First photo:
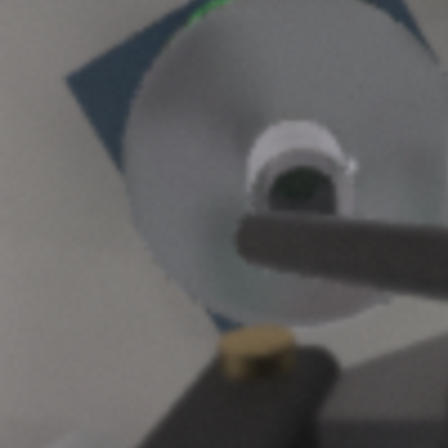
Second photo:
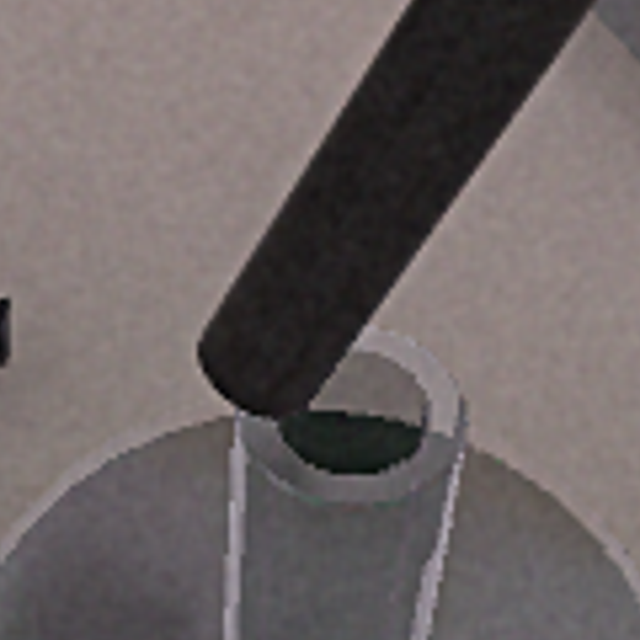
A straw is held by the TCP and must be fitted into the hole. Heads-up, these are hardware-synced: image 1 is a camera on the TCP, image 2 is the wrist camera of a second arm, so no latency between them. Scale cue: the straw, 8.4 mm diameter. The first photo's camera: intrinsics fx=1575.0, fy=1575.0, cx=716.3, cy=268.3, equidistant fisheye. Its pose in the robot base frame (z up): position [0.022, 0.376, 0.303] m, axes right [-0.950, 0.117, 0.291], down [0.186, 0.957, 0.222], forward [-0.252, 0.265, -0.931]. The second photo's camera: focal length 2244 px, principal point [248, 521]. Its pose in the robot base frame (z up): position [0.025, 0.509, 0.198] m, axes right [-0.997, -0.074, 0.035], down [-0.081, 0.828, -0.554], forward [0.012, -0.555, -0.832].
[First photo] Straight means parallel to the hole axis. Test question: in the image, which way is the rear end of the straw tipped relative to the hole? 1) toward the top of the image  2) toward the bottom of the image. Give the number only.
1
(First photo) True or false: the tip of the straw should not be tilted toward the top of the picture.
False
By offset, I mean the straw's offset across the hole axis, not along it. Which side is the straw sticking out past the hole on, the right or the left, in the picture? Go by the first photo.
left
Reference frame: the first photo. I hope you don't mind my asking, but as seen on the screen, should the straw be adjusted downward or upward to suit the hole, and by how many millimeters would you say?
Upward, 3.4 mm
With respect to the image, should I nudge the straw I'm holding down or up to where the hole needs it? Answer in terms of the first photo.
up
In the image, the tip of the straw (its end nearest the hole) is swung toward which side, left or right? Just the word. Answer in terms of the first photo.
left
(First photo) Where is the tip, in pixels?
[263, 238]
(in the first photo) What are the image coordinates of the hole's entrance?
[303, 202]
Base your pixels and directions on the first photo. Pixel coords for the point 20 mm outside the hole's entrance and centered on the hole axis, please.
[308, 229]
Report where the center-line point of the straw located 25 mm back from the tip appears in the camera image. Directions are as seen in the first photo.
[332, 248]
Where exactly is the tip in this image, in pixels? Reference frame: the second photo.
[257, 365]
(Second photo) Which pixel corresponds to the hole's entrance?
[352, 411]
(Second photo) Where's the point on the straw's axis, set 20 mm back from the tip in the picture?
[397, 156]
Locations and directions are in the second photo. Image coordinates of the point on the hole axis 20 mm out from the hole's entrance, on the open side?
[376, 213]
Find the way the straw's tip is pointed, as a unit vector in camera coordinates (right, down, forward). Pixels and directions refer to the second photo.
[-0.40, 0.55, 0.73]
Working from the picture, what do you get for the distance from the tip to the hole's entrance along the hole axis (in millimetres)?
7.6
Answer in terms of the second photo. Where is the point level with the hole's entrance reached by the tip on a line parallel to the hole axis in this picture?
[253, 435]
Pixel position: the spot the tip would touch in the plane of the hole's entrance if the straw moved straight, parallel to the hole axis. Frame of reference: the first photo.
[262, 228]
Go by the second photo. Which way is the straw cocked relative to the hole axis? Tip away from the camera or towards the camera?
towards
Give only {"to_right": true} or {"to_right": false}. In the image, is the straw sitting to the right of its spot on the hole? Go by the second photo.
{"to_right": false}
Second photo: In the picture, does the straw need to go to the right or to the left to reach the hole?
It needs to go to the right.
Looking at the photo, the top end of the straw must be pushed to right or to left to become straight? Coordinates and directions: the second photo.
left
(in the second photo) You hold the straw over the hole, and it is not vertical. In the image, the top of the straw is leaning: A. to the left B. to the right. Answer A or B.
B
